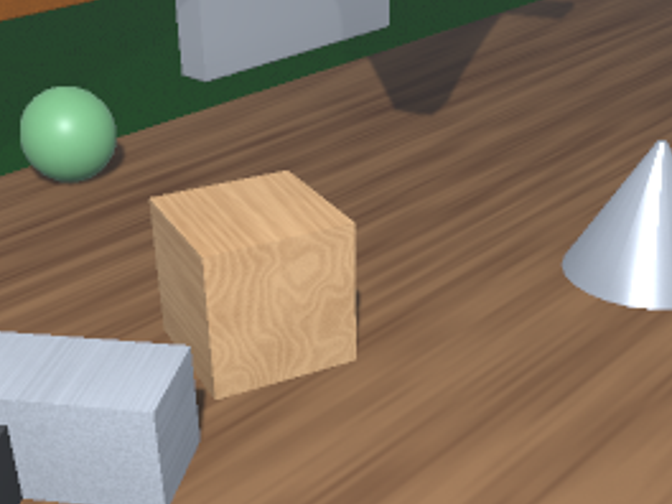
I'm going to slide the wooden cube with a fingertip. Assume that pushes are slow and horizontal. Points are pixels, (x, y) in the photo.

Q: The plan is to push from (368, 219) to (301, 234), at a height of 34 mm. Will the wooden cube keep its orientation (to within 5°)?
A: Yes.
